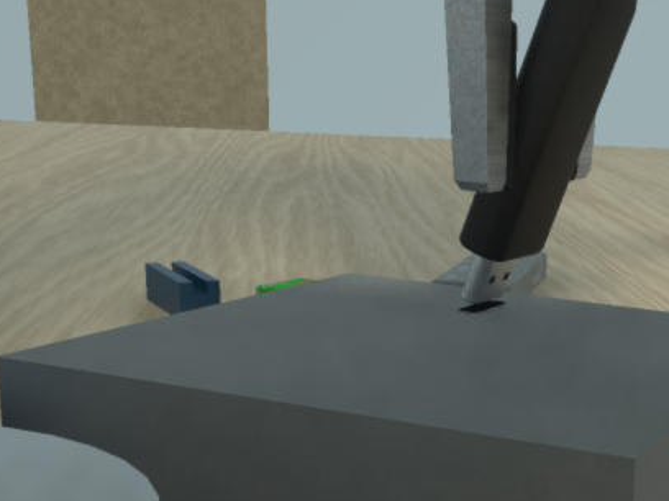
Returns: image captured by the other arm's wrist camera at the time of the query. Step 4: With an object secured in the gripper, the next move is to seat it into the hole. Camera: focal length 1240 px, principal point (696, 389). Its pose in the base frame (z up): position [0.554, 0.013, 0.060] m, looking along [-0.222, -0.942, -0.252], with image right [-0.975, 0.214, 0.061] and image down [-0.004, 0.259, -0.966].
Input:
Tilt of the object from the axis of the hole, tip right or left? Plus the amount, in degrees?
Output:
18 degrees left

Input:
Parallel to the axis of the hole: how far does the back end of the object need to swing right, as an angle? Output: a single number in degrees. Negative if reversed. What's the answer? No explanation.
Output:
-18

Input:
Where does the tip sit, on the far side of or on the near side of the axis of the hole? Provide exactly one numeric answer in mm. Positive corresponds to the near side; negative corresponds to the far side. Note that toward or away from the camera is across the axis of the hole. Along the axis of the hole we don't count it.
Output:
1.0

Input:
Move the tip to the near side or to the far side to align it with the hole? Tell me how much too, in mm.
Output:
1.0 mm to the far side

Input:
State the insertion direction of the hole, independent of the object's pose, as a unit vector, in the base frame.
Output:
[0.00, 0.00, -1.00]

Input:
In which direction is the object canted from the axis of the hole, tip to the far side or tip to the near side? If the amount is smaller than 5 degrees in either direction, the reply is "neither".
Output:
far side

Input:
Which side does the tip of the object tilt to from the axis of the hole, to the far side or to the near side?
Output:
far side

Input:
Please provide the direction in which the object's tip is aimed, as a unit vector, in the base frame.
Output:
[0.30, -0.17, -0.94]

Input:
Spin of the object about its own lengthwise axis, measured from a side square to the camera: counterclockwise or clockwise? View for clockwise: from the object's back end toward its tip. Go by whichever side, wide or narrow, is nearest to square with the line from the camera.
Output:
clockwise

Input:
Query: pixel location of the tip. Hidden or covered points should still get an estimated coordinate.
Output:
(482, 296)

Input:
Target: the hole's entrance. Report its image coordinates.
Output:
(482, 306)

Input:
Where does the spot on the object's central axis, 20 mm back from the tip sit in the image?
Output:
(537, 150)

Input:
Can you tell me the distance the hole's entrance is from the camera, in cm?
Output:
16.0 cm

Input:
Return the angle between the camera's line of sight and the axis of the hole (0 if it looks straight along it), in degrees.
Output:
79

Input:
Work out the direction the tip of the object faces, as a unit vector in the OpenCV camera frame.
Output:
[-0.39, 0.86, 0.33]

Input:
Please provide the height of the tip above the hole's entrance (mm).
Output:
1.4

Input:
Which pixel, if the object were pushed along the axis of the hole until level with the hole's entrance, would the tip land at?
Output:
(481, 308)

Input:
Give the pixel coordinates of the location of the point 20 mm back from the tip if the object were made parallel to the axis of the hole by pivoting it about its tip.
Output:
(485, 135)
